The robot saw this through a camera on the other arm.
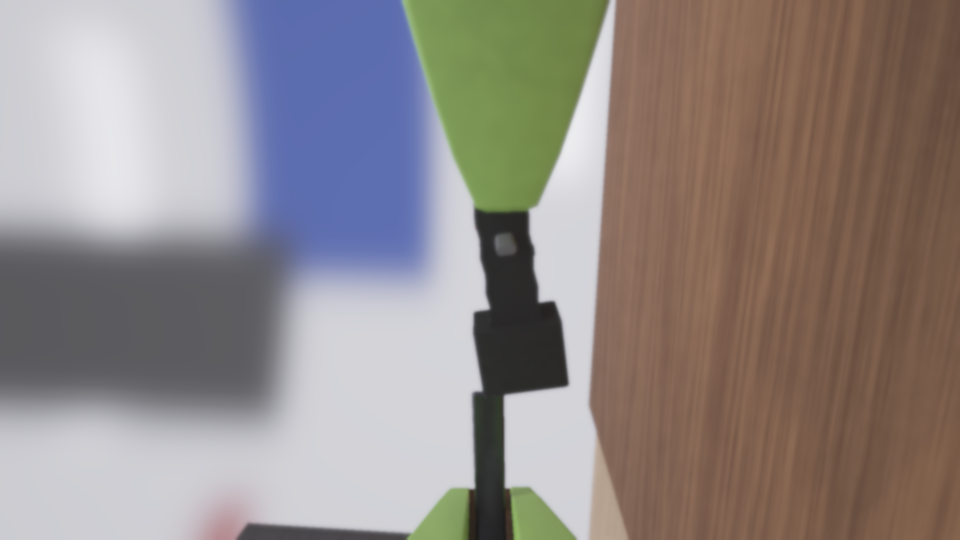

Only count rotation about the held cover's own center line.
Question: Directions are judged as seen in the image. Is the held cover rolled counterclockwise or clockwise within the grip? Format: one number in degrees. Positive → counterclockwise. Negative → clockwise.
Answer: 0

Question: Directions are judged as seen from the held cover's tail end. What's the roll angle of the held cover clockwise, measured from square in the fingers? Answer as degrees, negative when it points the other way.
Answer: 0
